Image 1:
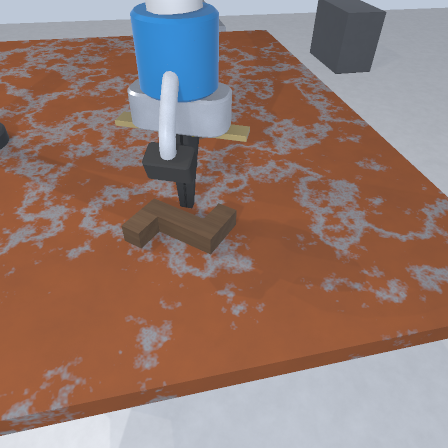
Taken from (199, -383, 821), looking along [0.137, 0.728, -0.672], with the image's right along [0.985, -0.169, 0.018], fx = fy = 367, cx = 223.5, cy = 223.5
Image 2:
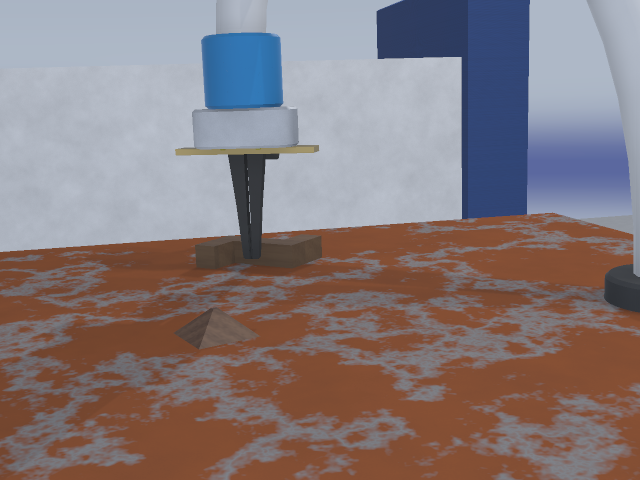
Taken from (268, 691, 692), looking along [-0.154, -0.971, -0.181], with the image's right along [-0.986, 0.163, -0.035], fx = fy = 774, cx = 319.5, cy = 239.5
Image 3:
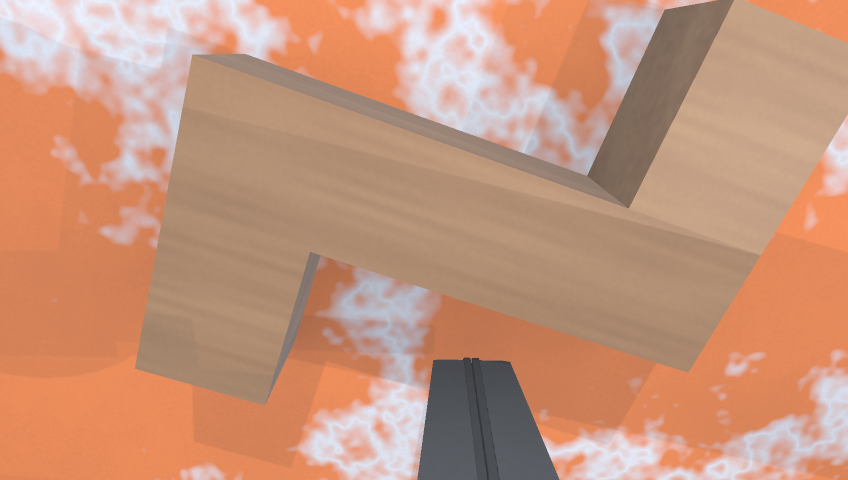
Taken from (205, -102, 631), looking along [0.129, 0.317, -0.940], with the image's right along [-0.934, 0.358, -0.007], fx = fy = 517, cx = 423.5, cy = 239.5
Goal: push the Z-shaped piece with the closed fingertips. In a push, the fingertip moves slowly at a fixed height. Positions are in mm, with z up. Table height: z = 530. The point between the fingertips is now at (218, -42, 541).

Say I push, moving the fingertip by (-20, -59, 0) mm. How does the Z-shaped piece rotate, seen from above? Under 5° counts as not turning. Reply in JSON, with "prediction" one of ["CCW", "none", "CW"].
{"prediction": "CCW"}
